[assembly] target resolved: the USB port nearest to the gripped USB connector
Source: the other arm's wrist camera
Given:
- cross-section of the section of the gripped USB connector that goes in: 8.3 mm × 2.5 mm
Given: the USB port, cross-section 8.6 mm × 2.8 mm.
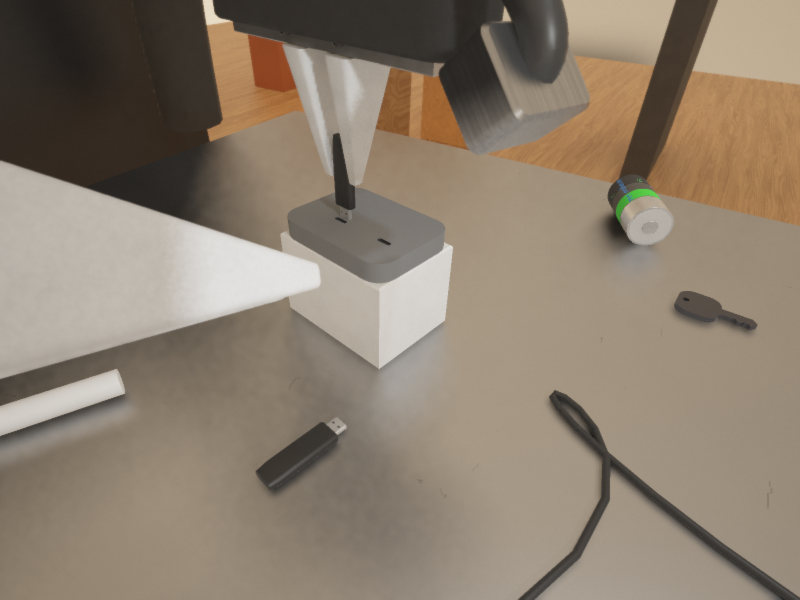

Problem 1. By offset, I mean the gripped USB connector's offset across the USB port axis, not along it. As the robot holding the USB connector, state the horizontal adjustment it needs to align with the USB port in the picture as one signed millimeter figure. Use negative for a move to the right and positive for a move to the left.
+2.8 mm
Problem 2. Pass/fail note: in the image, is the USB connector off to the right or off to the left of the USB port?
Off to the right
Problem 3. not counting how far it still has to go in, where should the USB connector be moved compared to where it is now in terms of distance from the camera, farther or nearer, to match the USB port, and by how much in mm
nearer, 2.8 mm
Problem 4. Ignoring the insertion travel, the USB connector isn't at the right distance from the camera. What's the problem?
It's too far from the camera.
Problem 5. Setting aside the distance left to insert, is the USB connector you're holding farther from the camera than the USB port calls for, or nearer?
Farther
